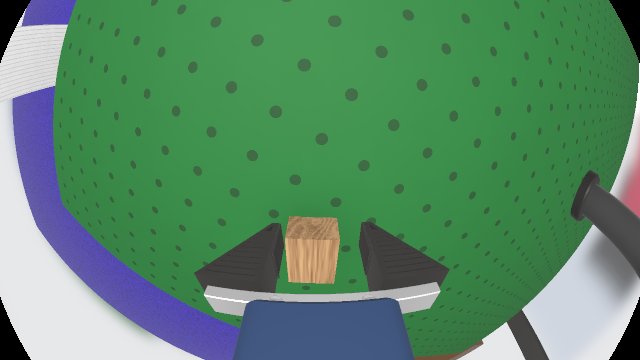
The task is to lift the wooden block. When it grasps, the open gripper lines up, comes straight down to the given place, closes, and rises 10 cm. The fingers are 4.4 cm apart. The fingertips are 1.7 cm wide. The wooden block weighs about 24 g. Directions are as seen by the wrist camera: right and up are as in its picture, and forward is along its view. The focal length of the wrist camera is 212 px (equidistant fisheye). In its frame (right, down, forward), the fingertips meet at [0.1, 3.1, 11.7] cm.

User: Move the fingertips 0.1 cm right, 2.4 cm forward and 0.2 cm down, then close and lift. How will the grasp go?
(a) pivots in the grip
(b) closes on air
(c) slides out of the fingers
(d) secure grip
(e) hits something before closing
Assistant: e
